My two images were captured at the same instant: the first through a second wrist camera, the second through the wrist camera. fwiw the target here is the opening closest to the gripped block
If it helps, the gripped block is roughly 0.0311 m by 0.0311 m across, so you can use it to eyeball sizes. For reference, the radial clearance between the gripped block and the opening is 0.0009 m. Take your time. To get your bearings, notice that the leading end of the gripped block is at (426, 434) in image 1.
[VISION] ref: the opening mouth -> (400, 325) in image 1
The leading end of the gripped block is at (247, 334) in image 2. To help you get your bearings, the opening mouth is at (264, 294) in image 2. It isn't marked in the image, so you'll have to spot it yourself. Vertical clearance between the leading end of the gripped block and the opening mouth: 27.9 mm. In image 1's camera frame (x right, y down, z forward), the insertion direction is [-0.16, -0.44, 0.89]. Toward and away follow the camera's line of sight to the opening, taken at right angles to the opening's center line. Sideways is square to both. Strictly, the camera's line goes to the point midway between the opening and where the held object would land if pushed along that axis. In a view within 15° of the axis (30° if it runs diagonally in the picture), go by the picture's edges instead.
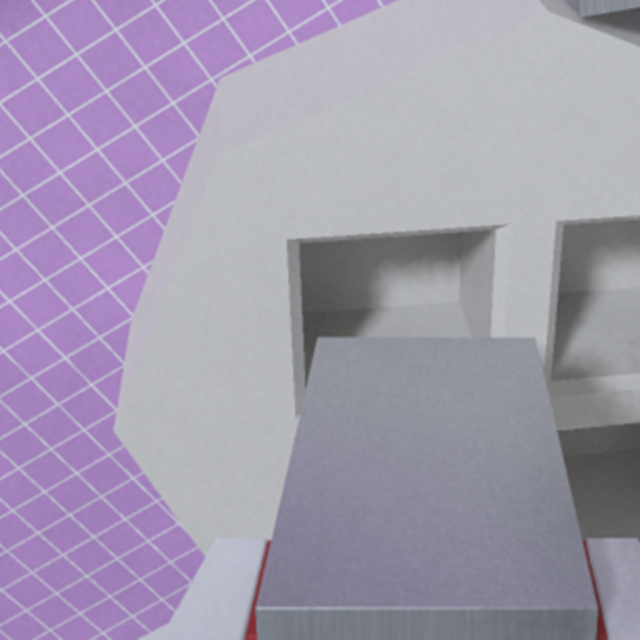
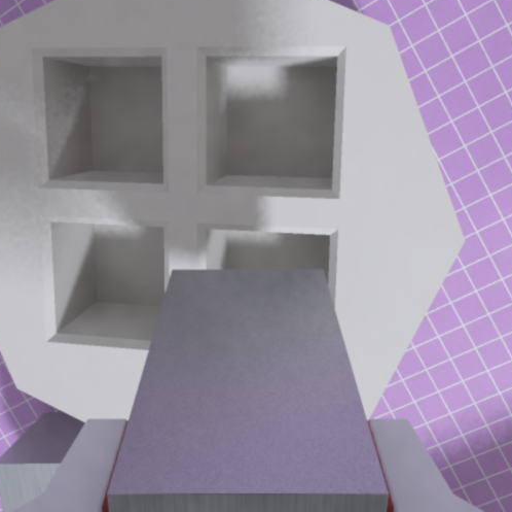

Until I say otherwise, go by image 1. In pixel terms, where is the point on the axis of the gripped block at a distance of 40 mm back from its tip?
(426, 624)

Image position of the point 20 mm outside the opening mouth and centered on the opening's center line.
(418, 400)

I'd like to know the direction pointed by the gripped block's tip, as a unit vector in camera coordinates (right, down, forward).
[0.00, -0.27, 0.96]

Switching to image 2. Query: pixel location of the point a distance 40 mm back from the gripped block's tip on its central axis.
(247, 482)

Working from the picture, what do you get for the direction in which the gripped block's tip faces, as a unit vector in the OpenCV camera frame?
[0.00, -0.35, 0.94]

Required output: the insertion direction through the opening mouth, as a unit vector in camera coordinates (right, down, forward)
[0.16, -0.17, 0.97]

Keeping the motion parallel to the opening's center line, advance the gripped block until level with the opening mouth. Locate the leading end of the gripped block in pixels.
(264, 294)

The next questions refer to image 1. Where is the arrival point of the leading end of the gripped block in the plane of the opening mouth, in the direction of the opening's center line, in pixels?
(400, 325)

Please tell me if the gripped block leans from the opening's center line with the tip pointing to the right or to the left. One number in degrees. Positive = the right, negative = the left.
7

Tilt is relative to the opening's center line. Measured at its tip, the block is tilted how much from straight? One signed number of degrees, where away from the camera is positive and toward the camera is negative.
+12°

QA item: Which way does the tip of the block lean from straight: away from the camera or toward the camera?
The tip leans 12° away from the camera.

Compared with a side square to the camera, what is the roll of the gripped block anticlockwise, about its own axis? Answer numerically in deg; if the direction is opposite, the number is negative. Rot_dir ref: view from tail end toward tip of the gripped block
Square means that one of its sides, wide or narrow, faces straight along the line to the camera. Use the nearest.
0
